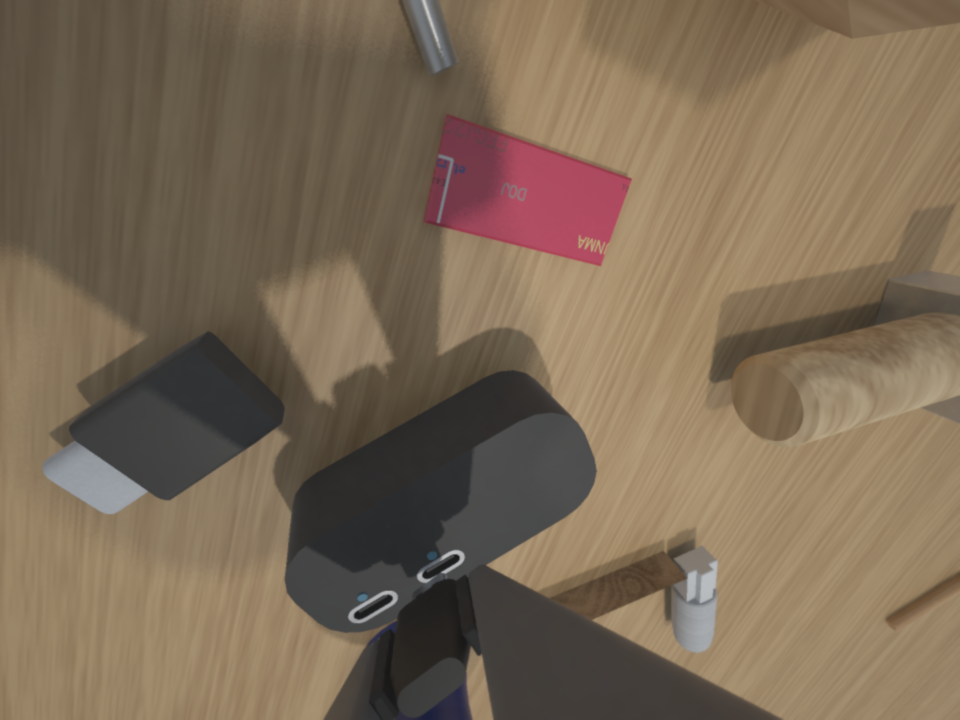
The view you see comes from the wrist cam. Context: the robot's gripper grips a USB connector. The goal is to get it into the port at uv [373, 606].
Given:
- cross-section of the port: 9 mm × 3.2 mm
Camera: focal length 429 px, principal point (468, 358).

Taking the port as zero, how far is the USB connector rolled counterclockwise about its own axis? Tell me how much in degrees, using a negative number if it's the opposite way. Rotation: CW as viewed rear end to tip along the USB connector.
+4
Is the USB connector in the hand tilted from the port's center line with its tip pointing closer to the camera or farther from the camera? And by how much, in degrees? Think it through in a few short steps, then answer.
If it were straight, the USB connector would be seen about 53° from end-on
It's seen about 27° from end-on
Its rear end leans 53 - 27 = 26° closer to the camera, so its tip points farther from the camera
=> 26 degrees farther
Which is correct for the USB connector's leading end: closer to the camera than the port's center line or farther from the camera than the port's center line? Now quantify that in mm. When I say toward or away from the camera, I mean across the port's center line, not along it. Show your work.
Tip at (430, 586), port at (373, 606)
Gap along the axis ≈ 3.4 mm
Pushed straight in, it lands at (426, 573)
Its miss has a component of 17.3 px closer to the camera
Scale that way ≈ 3.26 px/mm
Offset = 17.3 / 3.26 = 5.3 mm
=> 5.3 mm closer
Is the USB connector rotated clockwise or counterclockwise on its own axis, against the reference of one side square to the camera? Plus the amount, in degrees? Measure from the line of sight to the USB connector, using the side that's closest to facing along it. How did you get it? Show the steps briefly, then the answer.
Across its tip, its midline runs from (413, 598) to (446, 574)
Square to the camera, that would run from (410, 588) to (450, 585)
So it's rolled about 32° counterclockwise
=> 32 degrees counterclockwise
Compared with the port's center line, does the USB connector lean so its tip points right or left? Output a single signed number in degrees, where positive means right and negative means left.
+8
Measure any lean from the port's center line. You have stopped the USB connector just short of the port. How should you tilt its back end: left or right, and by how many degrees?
Right, 8°
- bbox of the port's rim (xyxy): [353, 594, 392, 619]
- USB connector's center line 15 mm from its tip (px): (430, 631)
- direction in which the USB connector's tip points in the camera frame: [-0.10, 0.02, 0.99]
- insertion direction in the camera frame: [-0.29, -0.39, 0.87]
